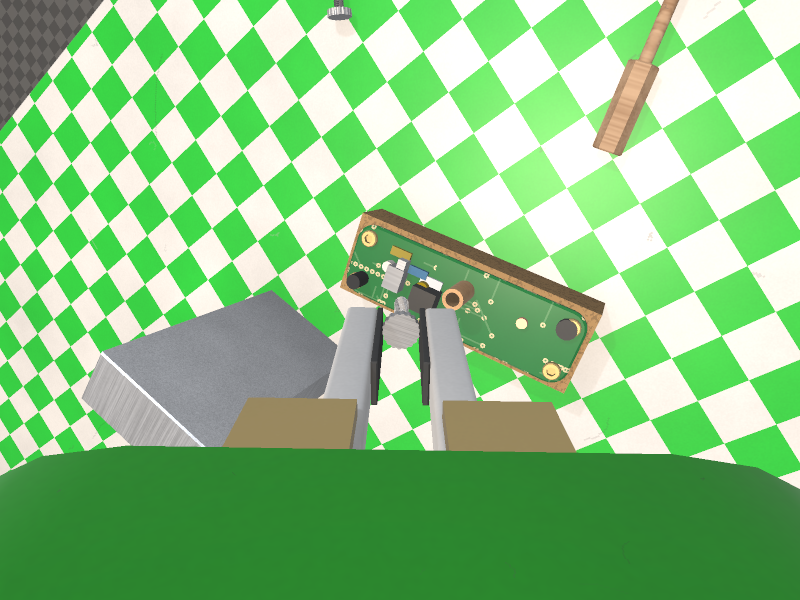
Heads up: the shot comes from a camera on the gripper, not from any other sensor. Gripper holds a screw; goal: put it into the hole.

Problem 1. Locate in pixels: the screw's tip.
(401, 302)
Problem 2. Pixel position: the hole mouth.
(452, 299)
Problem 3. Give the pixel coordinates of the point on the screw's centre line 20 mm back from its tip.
(401, 327)
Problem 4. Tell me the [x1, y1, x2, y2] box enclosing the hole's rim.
[445, 292, 459, 306]
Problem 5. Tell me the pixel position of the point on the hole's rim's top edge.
(452, 292)
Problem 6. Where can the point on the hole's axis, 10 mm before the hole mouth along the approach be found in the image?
(443, 306)
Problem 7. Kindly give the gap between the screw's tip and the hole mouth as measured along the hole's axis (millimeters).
39.2 mm
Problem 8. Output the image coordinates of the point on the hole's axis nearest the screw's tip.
(412, 329)
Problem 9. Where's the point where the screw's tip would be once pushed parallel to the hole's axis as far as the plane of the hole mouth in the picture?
(443, 277)
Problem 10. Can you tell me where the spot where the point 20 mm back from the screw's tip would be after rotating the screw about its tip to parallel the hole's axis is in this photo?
(372, 320)
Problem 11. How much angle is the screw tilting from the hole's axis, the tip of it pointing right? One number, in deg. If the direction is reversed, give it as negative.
-21
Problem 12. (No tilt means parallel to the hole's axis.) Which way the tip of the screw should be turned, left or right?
It should be turned to the right.
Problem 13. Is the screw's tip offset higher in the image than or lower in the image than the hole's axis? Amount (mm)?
higher, 7.7 mm
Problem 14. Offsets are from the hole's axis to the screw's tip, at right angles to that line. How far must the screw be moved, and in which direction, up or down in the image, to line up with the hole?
7.7 mm down
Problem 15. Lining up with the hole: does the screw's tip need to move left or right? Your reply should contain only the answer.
right
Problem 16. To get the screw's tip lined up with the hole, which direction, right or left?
right
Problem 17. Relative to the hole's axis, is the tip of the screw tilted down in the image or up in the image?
up
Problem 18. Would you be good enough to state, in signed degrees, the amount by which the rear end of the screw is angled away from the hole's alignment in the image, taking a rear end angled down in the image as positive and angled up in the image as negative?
+5°
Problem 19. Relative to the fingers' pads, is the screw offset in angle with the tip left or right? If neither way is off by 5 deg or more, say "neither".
neither
